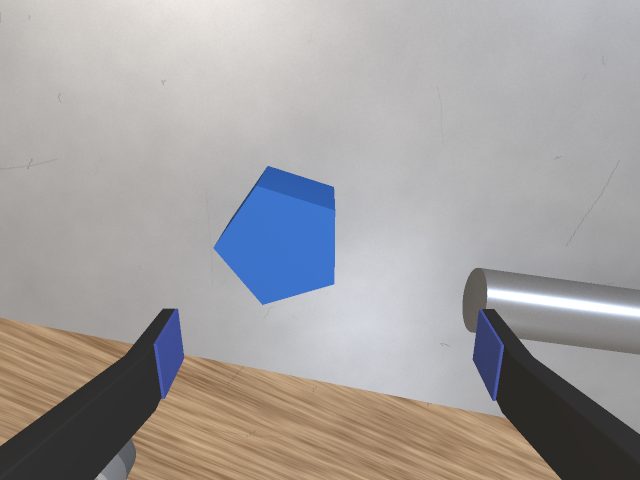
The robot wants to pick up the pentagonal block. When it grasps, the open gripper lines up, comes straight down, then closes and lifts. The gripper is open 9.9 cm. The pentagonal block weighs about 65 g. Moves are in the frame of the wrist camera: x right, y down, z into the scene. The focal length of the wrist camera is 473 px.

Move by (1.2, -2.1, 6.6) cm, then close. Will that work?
No.
